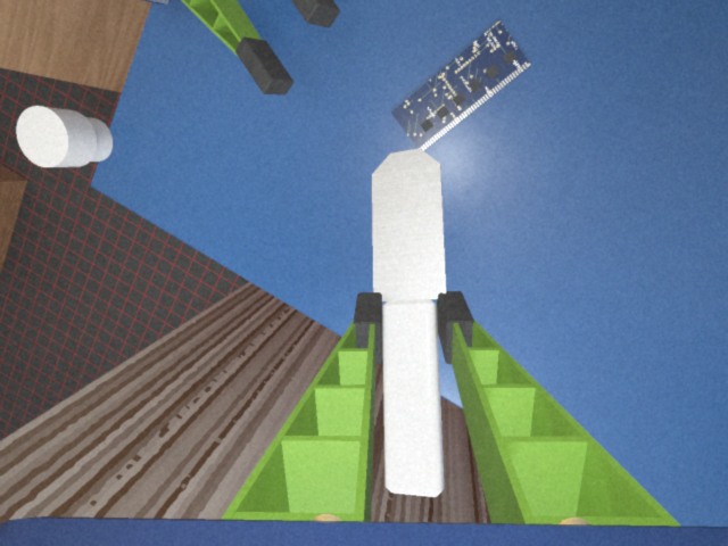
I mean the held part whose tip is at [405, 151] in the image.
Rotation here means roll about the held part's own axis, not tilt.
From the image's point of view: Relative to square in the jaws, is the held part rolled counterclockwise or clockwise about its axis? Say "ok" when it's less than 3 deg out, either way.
counterclockwise
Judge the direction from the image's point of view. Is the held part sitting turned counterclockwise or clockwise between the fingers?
counterclockwise
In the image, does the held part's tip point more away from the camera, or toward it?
away
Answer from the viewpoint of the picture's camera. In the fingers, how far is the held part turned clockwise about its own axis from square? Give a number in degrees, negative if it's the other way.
-16.8
